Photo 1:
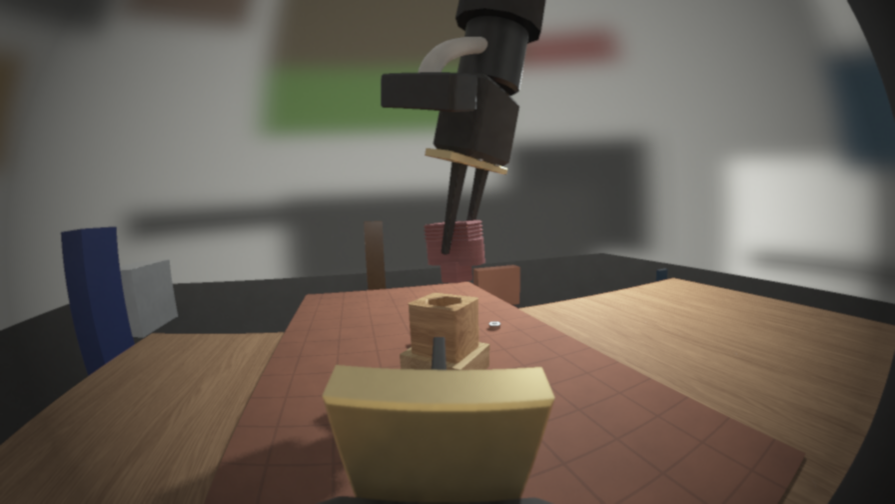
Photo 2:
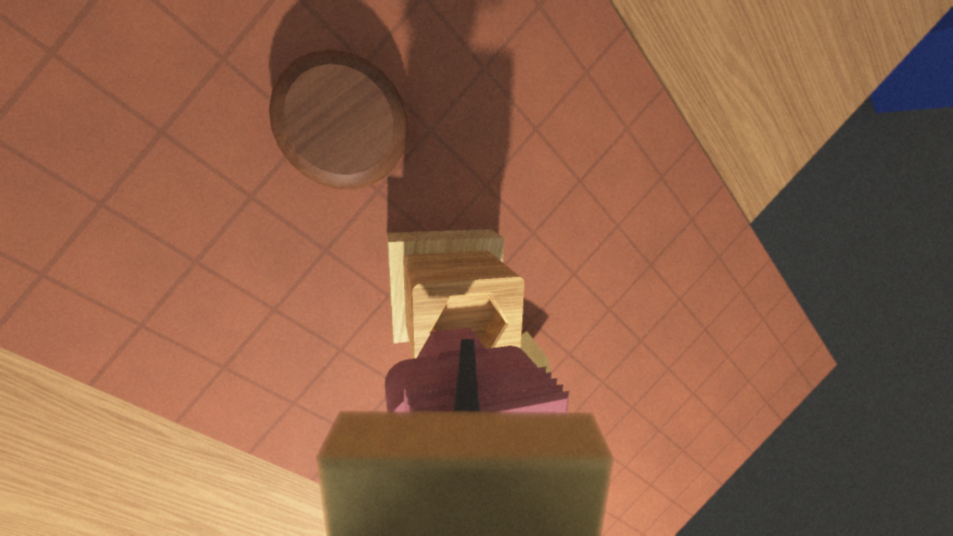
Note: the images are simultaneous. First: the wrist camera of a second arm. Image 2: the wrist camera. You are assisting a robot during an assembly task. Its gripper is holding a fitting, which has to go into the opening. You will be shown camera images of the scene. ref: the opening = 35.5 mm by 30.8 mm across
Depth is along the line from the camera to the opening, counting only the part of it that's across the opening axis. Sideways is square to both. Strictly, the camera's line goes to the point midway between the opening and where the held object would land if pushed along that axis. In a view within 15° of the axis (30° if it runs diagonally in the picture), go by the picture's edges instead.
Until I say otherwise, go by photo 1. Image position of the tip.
(457, 279)
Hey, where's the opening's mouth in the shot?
(443, 300)
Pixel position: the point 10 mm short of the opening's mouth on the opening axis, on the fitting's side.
(443, 290)
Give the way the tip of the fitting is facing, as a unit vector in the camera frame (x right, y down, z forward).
[0.08, 0.99, 0.10]
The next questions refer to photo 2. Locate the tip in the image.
(449, 358)
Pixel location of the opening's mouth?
(470, 327)
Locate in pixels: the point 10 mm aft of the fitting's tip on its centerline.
(456, 372)
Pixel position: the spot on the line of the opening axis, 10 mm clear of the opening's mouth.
(475, 337)
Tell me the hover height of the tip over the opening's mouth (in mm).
20.3 mm
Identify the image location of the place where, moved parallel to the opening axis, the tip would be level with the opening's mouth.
(440, 335)
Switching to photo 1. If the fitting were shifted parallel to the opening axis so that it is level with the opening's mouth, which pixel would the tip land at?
(457, 301)
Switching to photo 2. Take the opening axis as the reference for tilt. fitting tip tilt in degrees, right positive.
-3
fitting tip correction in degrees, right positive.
3
